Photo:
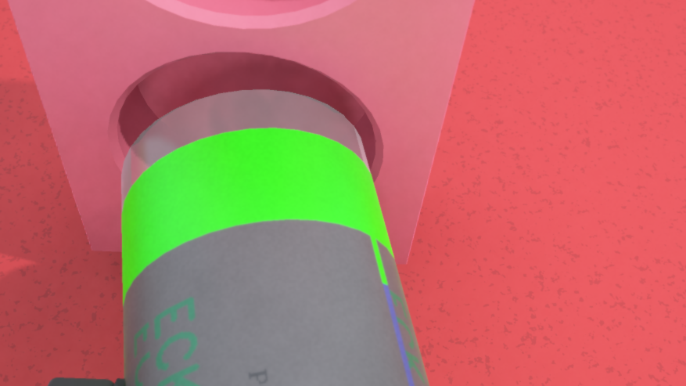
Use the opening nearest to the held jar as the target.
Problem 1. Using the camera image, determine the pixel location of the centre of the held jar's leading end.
[245, 169]
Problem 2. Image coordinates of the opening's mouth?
[247, 154]
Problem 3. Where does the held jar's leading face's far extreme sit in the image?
[238, 234]
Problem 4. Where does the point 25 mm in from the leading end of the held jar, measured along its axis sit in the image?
[257, 252]
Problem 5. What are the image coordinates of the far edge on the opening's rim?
[239, 226]
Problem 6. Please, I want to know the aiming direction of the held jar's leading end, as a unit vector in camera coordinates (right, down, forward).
[-0.19, -0.77, 0.61]
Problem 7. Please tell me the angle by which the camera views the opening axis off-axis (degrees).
50 degrees
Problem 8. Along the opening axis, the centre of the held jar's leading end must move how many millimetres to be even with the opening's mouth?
8.3 mm
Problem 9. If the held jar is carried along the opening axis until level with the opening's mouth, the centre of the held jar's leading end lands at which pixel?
[248, 145]
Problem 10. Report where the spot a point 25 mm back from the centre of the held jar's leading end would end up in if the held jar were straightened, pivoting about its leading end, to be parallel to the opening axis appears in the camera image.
[236, 253]
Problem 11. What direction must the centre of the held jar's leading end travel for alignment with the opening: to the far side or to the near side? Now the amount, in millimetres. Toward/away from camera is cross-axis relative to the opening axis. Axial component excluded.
far side, 3.7 mm
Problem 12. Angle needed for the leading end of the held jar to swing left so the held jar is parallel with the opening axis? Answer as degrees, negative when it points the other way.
-11
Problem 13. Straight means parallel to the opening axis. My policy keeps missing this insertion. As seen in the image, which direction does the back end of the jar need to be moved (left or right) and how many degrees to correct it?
Left, 11 degrees
